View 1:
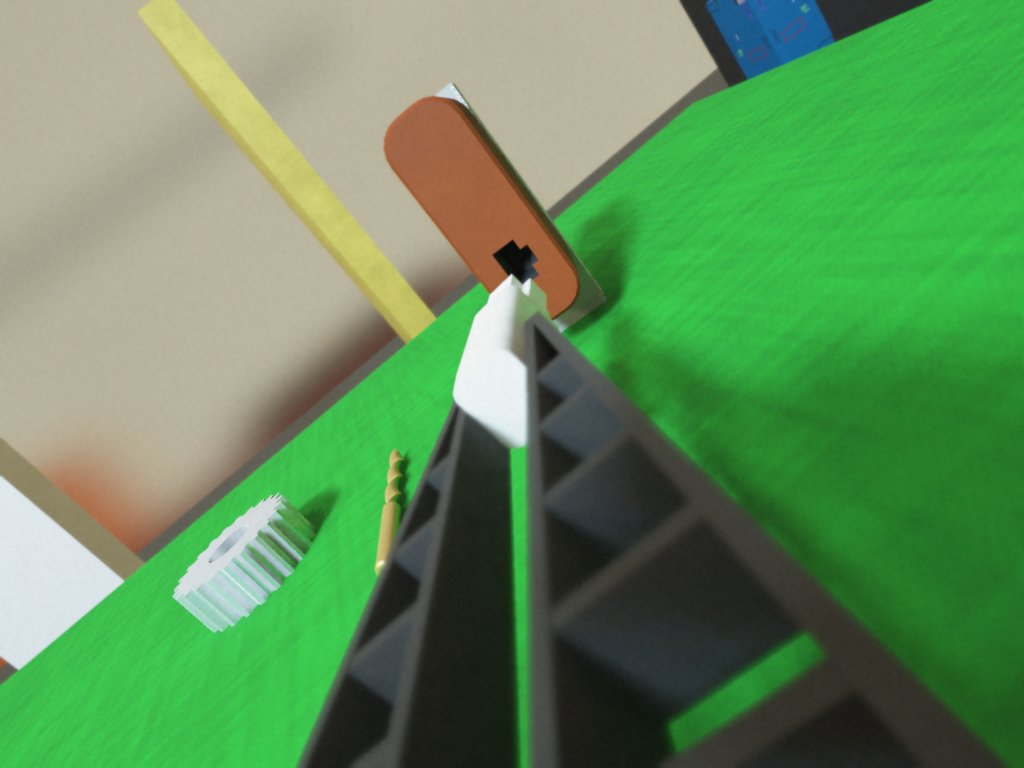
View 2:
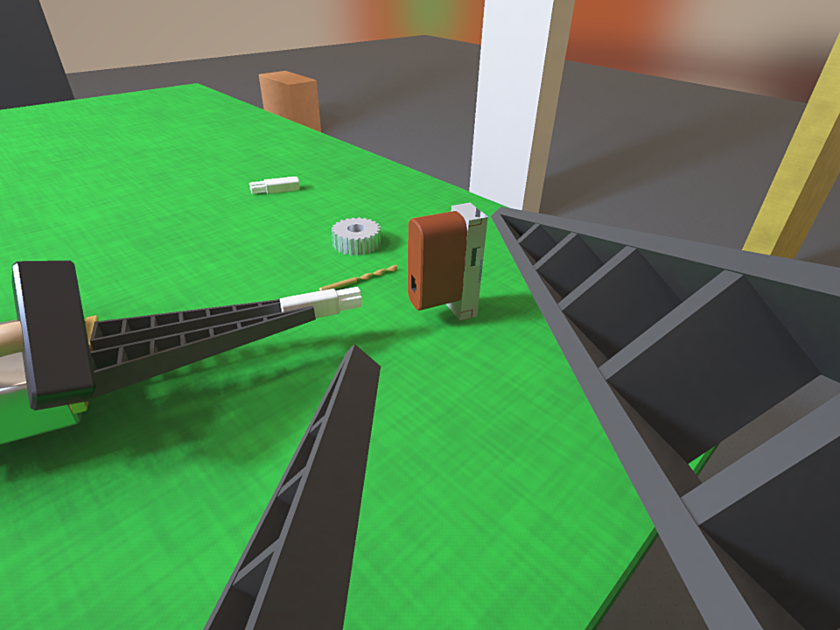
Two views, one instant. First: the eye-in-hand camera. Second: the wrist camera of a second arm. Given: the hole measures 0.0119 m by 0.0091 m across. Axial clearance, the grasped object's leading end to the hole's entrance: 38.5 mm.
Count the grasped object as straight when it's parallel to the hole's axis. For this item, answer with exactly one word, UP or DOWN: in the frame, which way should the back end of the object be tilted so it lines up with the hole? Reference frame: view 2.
DOWN
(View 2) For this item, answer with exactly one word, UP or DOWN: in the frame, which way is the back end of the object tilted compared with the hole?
UP
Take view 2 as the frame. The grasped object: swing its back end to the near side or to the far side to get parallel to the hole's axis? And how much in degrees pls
Near side, 2.3°
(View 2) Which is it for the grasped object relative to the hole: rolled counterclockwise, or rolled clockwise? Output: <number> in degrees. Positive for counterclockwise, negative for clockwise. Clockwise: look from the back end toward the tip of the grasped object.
7.8
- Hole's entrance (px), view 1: (515, 264)
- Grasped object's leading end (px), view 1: (520, 303)
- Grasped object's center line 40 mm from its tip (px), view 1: (510, 375)
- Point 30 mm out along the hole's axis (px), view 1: (516, 293)
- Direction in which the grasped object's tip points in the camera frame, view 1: [0.05, -0.40, 0.92]
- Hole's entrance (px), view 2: (413, 283)
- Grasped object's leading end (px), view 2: (359, 297)
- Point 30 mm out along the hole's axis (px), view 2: (371, 293)
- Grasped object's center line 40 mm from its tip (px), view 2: (298, 308)
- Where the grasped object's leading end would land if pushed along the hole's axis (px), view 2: (413, 284)
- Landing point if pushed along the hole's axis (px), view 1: (518, 265)
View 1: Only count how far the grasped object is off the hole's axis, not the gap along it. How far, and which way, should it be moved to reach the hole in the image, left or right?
0.7 mm left
